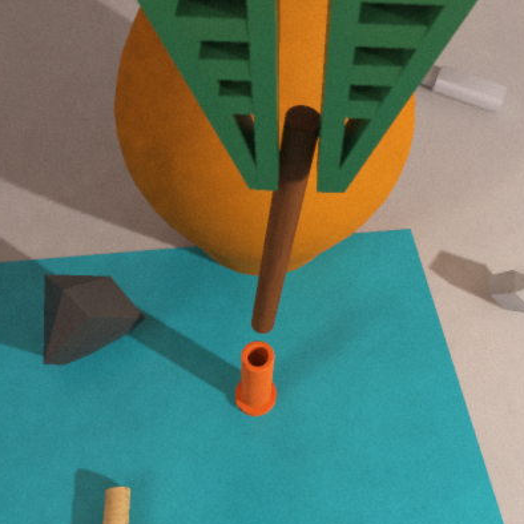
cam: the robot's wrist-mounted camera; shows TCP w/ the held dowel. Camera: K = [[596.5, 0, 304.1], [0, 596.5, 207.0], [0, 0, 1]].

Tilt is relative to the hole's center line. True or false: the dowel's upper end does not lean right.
false
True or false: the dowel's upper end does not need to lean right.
true
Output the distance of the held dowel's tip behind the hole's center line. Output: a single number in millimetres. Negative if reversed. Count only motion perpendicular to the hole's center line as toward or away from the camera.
-5.9
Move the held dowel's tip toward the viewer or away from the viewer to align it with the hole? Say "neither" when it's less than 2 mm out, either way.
Away
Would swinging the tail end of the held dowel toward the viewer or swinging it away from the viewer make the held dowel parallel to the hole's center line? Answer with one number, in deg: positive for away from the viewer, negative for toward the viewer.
0.5
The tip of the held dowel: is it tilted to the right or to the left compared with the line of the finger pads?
Left
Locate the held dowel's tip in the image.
[262, 323]
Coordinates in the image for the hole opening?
[257, 355]
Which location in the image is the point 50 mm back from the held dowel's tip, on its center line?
[287, 198]
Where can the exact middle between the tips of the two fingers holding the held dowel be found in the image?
[297, 177]
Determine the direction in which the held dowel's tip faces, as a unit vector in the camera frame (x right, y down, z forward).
[-0.14, 0.59, 0.79]
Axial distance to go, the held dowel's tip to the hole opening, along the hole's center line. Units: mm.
33.4 mm
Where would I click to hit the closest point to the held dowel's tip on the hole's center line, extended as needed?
[260, 301]
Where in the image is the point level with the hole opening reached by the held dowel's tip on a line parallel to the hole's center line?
[259, 375]
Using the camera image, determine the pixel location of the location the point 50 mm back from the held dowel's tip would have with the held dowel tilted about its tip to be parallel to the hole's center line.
[270, 195]
